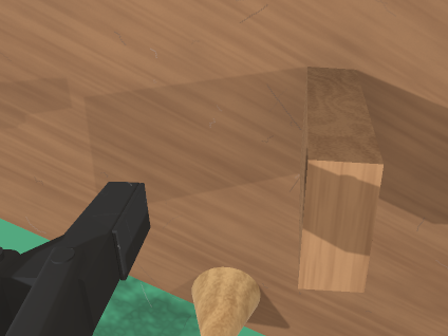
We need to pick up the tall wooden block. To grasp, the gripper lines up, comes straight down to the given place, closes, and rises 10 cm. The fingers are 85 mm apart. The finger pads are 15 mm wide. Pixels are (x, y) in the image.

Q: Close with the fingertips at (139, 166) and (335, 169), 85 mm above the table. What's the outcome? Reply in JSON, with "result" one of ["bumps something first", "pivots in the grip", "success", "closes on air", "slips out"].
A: {"result": "bumps something first"}
